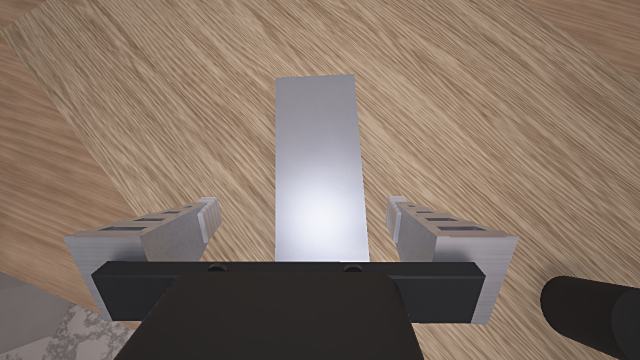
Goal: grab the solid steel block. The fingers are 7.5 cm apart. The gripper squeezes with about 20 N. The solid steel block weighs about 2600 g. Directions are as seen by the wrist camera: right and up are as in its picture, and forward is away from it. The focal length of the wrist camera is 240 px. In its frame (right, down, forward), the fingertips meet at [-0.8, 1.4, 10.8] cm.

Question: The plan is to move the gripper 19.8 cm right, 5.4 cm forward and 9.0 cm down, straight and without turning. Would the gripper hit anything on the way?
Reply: Yes.
